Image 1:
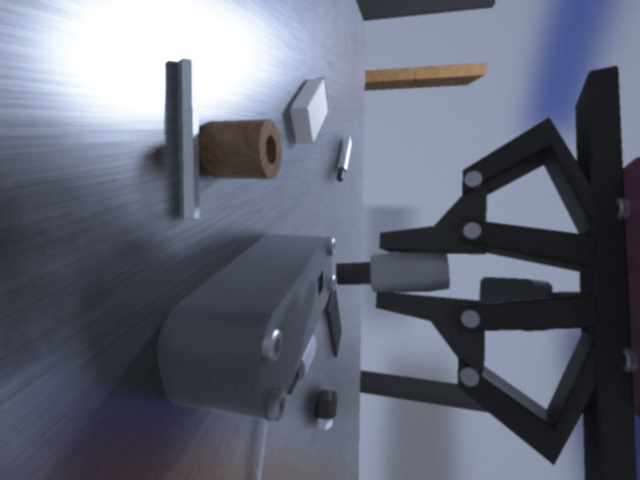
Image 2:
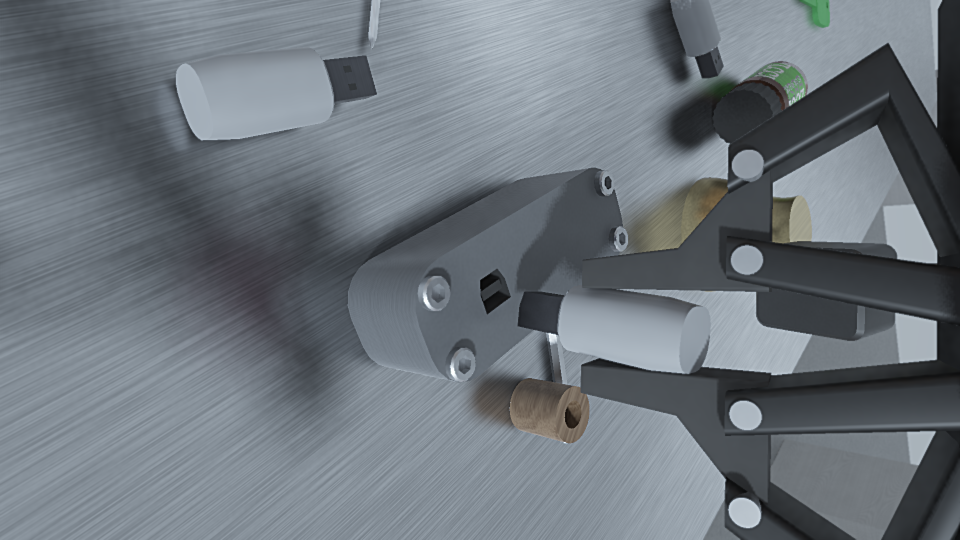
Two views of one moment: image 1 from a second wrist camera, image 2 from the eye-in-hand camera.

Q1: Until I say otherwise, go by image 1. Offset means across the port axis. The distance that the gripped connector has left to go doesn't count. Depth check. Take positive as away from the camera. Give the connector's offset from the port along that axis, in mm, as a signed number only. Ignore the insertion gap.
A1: -3.9
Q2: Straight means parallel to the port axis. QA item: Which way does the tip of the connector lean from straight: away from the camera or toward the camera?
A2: The tip leans 3° away from the camera.
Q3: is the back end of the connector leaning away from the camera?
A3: no
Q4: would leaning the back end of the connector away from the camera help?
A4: yes
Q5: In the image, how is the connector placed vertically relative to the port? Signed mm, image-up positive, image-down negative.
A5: +3.8 mm
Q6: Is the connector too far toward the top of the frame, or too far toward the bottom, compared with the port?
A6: Too far toward the top
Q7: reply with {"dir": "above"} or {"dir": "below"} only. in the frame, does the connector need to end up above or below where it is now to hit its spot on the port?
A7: {"dir": "below"}
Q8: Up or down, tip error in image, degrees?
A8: Down 6°
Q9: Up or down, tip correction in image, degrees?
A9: Up 6°
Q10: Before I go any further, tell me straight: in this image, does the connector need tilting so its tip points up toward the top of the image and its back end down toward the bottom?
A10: Yes
